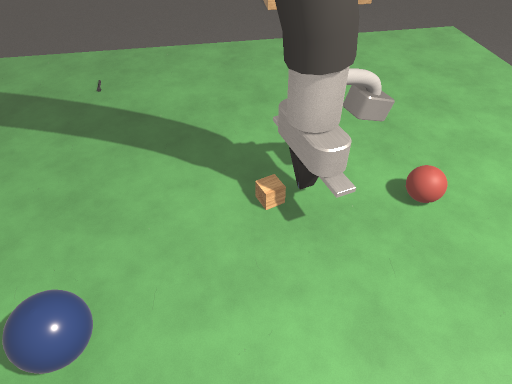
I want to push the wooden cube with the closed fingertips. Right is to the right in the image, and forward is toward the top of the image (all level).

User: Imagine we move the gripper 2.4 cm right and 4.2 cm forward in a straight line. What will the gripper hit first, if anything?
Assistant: Nothing
